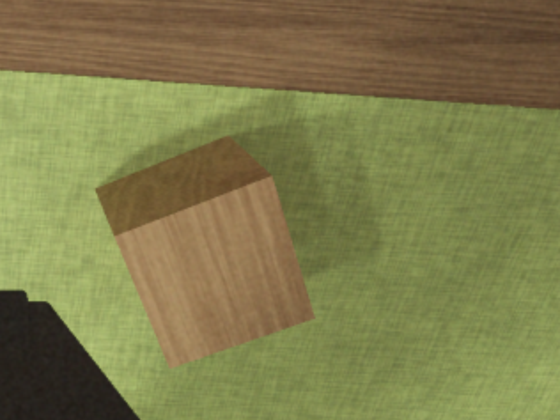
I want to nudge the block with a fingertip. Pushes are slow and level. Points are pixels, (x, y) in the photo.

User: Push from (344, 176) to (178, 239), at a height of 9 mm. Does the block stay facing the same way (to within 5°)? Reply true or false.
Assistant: true

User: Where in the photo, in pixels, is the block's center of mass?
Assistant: (199, 250)

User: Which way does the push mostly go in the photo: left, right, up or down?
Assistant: left
